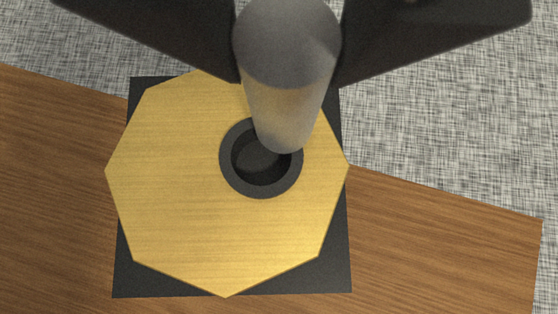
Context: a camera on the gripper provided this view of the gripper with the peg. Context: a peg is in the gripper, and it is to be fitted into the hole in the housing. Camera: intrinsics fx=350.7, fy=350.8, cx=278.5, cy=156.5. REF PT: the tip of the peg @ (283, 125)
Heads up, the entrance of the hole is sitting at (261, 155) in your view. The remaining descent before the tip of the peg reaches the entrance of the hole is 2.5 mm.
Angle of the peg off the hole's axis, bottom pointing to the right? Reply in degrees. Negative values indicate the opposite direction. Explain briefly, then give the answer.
Bottom at (283, 125)
50 mm back along its center line: (285, 89)
If it were straight, that would be at (286, 82)
The difference has a component of 1.5 px to the left
At about 2.73 px/mm, that's 1.5 / 2.73 = 0.5 mm
Its back end leans asin(0.5 / 50) = 1° that way, so its bottom points to the right
Answer: +1
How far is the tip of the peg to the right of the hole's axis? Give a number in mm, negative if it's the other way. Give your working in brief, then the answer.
Bottom at (283, 125), hole at (261, 155)
Gap along the axis ≈ 2.5 mm
Pushed straight in, it lands at (283, 127)
Its miss has a component of 23.9 px to the right
Scale that way ≈ 1.97 px/mm
Offset = 23.9 / 1.97 = 12.1 mm
Answer: +12.1
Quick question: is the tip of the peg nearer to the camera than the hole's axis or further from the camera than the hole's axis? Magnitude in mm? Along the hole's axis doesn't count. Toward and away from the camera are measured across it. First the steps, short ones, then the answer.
Bottom at (283, 125), hole at (261, 155)
Gap along the axis ≈ 2.5 mm
Pushed straight in, it lands at (283, 127)
Its miss has a component of 27.2 px further from the camera
Scale that way ≈ 1.9 px/mm
Offset = 27.2 / 1.9 = 14.3 mm
Answer: further, 14.3 mm
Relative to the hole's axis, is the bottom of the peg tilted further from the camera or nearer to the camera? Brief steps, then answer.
If it were straight, the peg would be seen about 19° from end-on
It's seen about 16° from end-on
Its back end leans 19 - 16 = 3° nearer to the camera, so its bottom points further from the camera
Answer: further
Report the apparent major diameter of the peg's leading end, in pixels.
57 px
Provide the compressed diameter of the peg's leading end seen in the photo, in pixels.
55 px
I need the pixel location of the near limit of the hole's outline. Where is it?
(262, 185)
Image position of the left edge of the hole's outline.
(230, 157)
